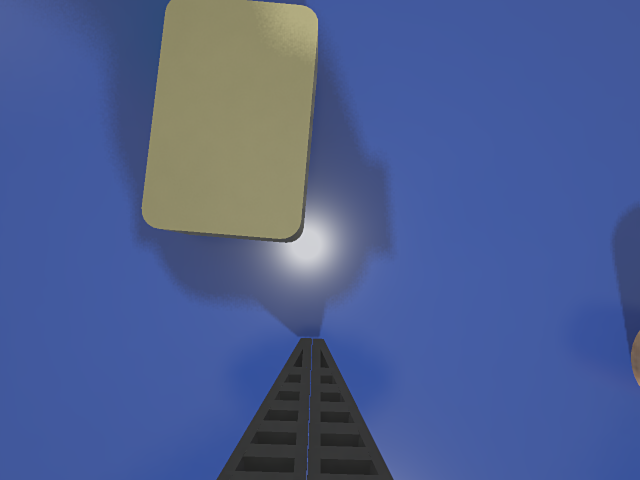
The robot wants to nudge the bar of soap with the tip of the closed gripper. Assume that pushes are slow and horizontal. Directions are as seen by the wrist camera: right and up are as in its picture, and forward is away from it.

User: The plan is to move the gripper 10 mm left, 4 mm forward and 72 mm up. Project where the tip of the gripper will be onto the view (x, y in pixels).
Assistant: (287, 166)

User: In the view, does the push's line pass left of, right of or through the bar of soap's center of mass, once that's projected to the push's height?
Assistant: Right of it

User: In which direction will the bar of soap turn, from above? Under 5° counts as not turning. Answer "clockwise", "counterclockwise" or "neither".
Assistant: counterclockwise

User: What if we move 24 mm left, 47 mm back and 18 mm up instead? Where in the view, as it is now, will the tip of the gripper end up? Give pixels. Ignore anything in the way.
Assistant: (204, 340)
